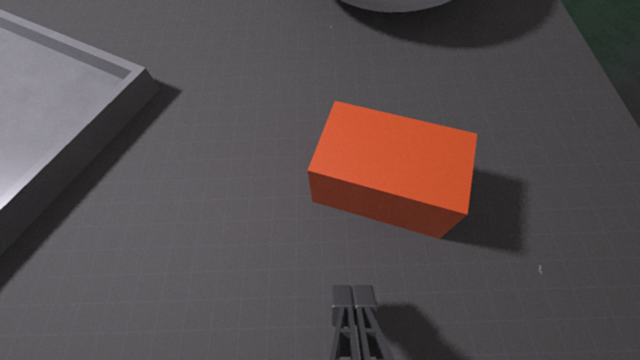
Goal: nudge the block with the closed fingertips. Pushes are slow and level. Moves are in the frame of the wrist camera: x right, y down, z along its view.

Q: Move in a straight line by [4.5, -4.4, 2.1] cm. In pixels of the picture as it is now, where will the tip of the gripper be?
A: [431, 197]

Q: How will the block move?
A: It slides, and turns counterclockwise by about 25° (seen from above).
